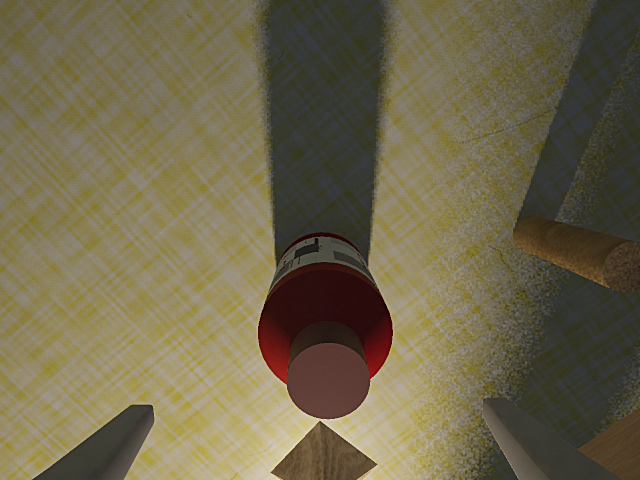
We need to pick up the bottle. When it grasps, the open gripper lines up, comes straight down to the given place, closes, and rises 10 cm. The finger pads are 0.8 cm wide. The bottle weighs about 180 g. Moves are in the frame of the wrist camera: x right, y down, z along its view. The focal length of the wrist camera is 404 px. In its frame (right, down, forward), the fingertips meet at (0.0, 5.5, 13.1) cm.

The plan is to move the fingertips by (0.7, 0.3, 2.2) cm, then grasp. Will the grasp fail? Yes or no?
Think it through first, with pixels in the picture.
Open fingertips: (196, 395) and (477, 389)
Their height above the table: 10.6 cm
Way in: clear.
The fingers overlap it by 1.7 cm from their tips.
They meet a corner or a slope.
That's too steep for friction to hold.
Answer: Yes
